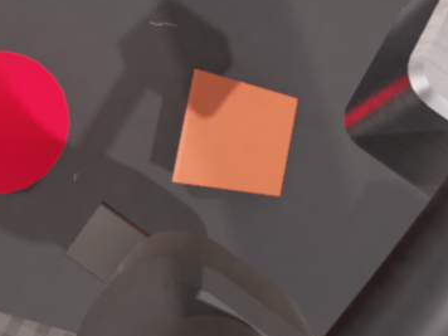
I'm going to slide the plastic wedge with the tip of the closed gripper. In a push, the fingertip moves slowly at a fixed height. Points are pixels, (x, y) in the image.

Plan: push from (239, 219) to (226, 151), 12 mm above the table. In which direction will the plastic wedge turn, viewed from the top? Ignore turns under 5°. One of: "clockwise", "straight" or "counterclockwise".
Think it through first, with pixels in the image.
In the image, it goes mostly up.
The center of mass is at (223, 134).
The push's line passes through the center of mass.
Pushing up, through the center of mass, slides it with almost no turn.
Answer: straight
